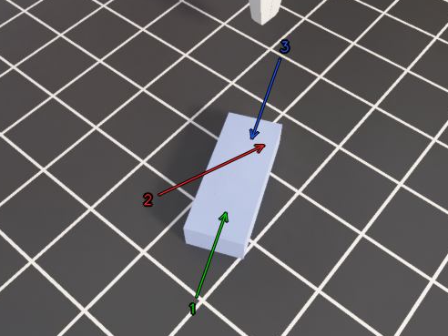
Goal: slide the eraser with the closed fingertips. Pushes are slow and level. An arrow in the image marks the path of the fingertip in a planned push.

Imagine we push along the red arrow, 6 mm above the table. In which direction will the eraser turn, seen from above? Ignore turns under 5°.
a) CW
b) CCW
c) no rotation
a
